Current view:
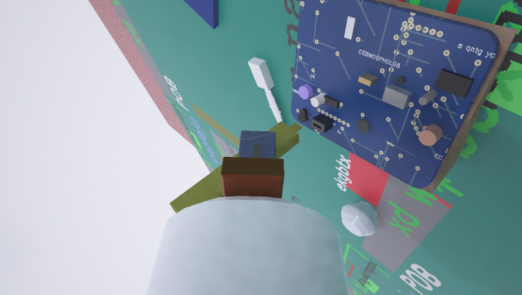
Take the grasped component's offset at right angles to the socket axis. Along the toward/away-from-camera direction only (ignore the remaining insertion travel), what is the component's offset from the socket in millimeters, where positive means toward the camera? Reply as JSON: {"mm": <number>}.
{"mm": -5}
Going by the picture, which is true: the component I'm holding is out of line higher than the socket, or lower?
higher
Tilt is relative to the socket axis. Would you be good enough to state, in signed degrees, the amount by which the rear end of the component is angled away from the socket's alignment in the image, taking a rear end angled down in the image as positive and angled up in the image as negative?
+7.1°
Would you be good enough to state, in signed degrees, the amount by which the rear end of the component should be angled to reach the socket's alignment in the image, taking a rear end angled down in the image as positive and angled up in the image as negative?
-7.1°
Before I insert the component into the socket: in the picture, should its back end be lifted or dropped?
Lifted
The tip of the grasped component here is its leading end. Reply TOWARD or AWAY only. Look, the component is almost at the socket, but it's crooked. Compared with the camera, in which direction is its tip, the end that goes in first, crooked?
TOWARD
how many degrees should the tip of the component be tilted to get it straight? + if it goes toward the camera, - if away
-9.0°
